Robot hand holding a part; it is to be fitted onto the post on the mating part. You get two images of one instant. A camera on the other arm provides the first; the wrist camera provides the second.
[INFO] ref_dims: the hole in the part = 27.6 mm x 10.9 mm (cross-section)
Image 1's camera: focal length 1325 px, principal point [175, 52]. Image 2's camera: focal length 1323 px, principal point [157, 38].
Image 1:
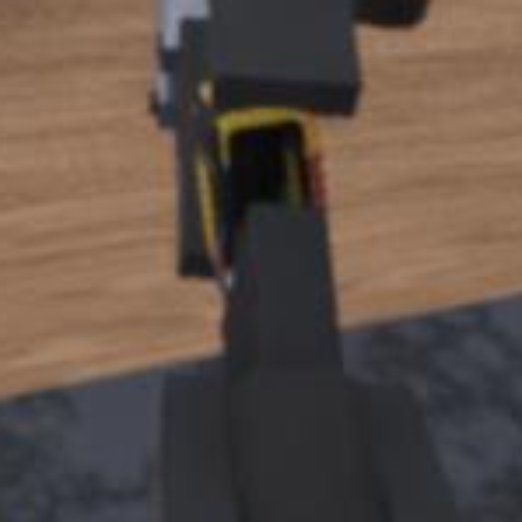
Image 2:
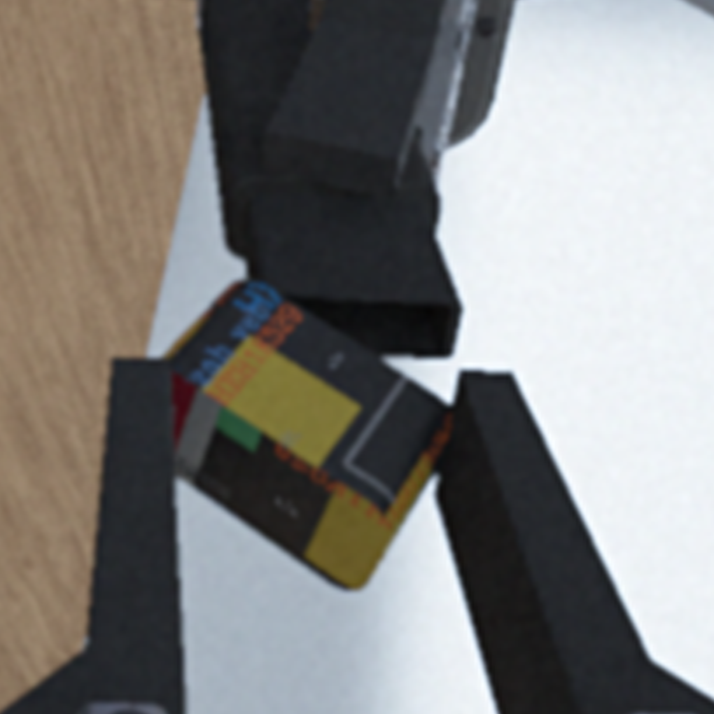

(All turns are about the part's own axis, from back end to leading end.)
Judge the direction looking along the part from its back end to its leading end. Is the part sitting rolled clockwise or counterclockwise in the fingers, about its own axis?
clockwise
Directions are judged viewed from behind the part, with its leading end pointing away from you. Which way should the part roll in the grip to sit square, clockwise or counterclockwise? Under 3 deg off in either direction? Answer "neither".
counterclockwise
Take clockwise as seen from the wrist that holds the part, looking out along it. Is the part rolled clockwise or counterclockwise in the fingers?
clockwise
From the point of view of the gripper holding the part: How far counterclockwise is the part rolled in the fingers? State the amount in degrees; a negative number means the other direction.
-10
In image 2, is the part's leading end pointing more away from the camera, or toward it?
away
